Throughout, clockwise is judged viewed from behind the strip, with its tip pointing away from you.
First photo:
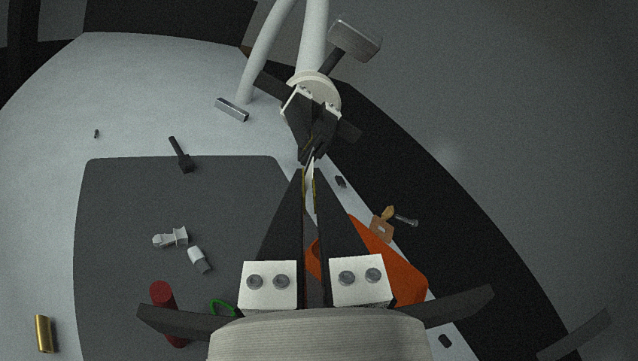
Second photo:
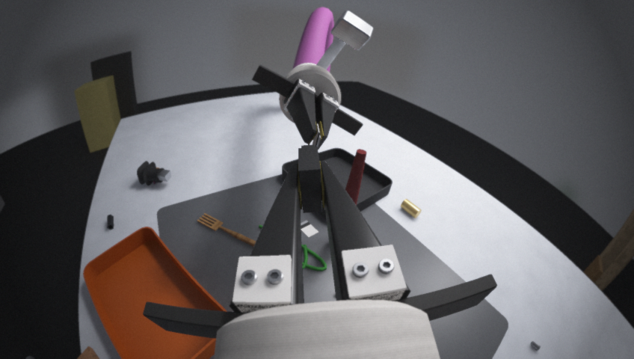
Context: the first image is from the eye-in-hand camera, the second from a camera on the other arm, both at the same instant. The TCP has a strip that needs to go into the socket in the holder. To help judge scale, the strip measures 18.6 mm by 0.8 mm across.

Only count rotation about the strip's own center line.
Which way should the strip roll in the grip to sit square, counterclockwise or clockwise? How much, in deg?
counterclockwise, 19°
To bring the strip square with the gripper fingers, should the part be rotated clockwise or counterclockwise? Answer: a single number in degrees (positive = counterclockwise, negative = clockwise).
19
